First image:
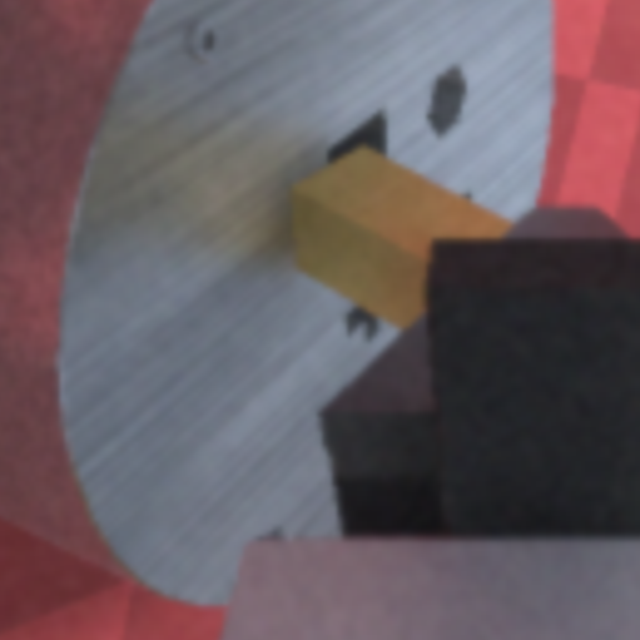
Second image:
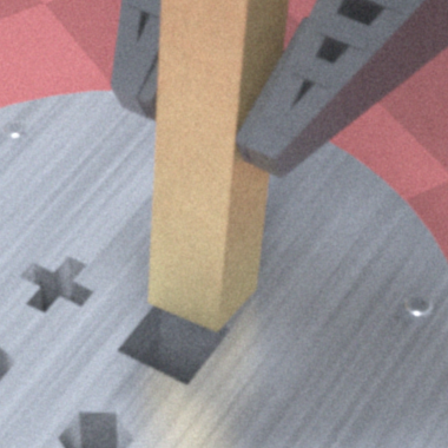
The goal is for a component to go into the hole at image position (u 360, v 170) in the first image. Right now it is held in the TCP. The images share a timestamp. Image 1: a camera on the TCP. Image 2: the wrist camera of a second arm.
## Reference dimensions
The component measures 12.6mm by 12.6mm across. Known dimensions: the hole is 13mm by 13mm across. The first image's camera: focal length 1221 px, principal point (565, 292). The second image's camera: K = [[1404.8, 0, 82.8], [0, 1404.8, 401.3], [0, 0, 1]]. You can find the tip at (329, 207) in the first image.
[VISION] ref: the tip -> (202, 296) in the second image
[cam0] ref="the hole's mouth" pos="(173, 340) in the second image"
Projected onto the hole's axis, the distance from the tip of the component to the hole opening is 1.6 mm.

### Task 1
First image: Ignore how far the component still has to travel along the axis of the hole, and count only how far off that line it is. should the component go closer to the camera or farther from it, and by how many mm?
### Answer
farther from the camera, 7.0 mm
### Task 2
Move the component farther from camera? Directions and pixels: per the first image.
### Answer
Yes
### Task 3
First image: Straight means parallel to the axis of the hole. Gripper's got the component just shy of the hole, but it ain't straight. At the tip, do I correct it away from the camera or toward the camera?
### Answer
Toward
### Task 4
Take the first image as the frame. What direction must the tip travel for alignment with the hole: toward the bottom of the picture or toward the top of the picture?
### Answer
Up
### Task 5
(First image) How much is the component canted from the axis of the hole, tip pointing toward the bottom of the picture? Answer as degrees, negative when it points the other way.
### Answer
-8
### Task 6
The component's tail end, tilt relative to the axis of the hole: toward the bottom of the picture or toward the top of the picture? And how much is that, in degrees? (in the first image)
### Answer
8° down
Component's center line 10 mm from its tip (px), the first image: (388, 239)
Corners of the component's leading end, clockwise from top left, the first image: (290, 186), (363, 145), (365, 226), (296, 269)
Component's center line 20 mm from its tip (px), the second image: (210, 192)
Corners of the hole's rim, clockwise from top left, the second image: (160, 297), (230, 330), (187, 385), (116, 350)
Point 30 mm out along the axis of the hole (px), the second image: (176, 204)
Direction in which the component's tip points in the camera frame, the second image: [0.00, 0.72, 0.69]
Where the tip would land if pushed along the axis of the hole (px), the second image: (202, 302)
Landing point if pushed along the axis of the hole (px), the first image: (319, 204)
